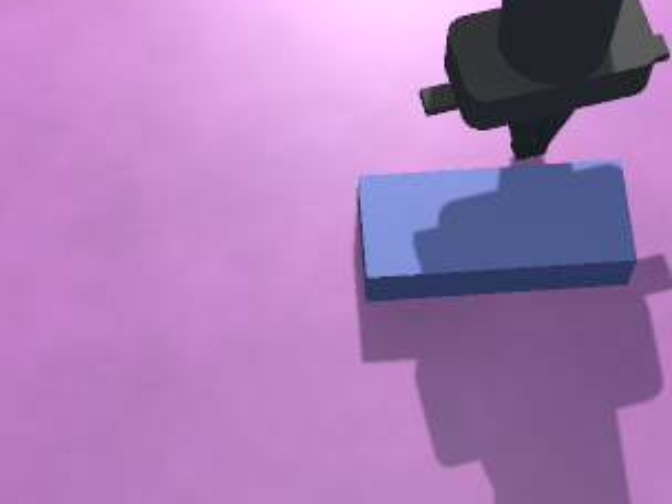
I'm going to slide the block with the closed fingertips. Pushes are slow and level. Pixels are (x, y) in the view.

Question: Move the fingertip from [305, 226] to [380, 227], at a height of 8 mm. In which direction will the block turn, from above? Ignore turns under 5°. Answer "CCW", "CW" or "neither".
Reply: neither
